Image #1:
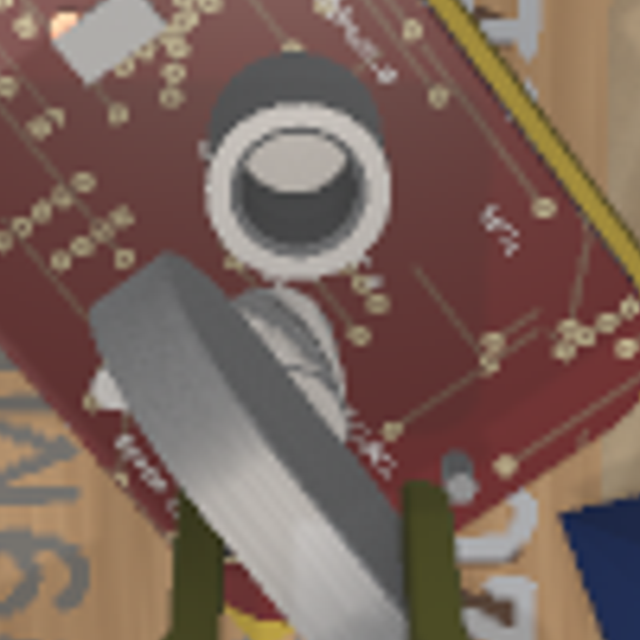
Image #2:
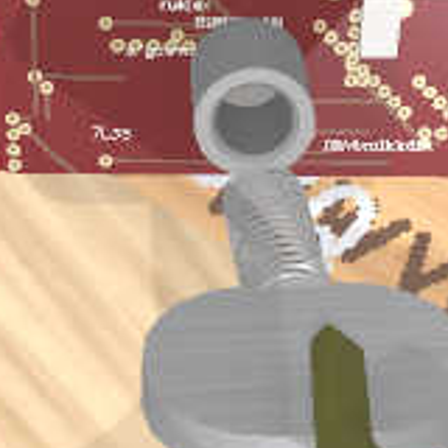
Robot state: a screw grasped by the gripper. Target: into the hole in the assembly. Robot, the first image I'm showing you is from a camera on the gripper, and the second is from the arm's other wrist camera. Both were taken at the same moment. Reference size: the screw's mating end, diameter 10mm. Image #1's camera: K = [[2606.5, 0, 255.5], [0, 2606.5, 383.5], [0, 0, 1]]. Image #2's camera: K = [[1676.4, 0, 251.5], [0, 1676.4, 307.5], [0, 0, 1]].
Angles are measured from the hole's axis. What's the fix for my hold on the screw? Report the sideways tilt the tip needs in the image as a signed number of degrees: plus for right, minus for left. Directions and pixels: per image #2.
4°
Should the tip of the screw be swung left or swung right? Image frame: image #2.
It should be swung right.
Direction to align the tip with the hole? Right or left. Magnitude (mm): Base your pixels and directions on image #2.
Right, 0.3 mm
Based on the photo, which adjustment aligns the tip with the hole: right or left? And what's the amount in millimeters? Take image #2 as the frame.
Right, 0.3 mm
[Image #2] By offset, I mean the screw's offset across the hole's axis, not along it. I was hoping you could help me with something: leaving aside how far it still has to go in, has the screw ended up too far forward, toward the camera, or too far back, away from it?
forward
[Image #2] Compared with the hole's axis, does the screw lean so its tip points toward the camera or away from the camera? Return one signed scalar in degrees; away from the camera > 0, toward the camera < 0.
-5
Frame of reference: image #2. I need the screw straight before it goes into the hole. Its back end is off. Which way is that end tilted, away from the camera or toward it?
Away from the camera.
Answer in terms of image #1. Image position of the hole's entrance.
(298, 192)
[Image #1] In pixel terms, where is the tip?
(271, 344)
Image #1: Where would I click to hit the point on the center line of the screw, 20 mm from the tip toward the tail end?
(279, 423)
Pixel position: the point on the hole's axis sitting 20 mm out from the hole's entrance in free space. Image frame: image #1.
(304, 273)
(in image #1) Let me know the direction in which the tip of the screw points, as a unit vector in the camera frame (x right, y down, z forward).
[-0.02, -0.29, 0.96]
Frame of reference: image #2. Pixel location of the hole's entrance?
(254, 123)
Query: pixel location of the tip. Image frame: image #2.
(262, 196)
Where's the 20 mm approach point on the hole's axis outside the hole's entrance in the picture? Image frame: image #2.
(265, 198)
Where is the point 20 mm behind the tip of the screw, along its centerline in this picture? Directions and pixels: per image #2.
(288, 299)
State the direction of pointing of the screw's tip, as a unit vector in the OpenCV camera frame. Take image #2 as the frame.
[-0.14, -0.61, 0.78]
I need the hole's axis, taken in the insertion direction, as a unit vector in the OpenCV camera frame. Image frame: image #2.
[-0.07, -0.55, 0.83]
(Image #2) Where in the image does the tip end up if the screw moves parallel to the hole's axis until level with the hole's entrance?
(248, 95)
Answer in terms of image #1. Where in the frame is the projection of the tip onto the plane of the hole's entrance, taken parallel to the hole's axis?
(268, 228)
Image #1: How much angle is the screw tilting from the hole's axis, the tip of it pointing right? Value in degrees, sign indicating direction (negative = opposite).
-1
